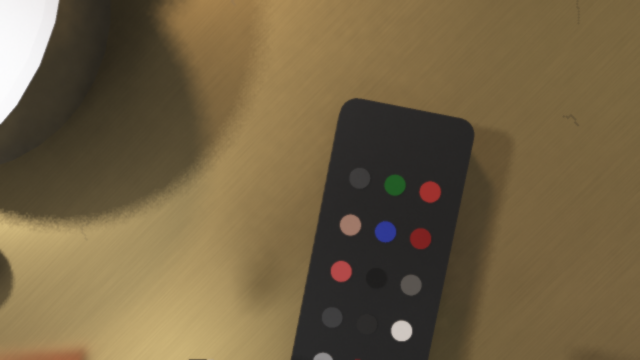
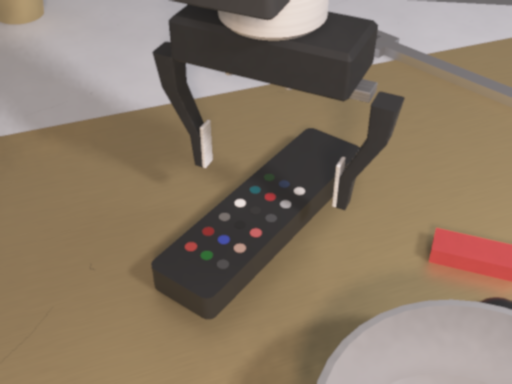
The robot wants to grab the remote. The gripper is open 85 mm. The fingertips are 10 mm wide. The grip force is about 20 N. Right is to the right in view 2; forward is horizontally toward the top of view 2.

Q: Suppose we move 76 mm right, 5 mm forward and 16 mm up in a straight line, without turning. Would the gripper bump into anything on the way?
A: No.
